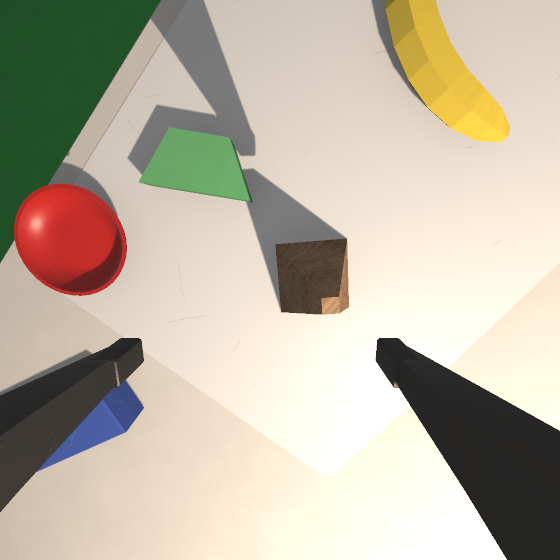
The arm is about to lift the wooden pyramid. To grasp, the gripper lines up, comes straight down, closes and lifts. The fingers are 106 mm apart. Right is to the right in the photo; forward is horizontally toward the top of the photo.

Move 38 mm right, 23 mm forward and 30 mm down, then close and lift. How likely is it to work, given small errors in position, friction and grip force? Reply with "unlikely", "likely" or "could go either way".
unlikely

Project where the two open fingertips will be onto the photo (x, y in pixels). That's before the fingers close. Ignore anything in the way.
(235, 286) and (429, 285)

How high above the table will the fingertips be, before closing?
82 mm

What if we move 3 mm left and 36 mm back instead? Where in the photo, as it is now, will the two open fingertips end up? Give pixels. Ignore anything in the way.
(145, 417) and (364, 418)

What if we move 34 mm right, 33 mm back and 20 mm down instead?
(228, 388) and (419, 388)

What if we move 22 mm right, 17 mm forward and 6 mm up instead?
(184, 320) and (436, 320)

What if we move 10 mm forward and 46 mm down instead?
(179, 300) and (351, 300)

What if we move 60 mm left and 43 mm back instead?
(31, 429) and (247, 429)

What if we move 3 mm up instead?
(141, 353) and (379, 353)

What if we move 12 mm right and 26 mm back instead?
(174, 400) and (396, 400)
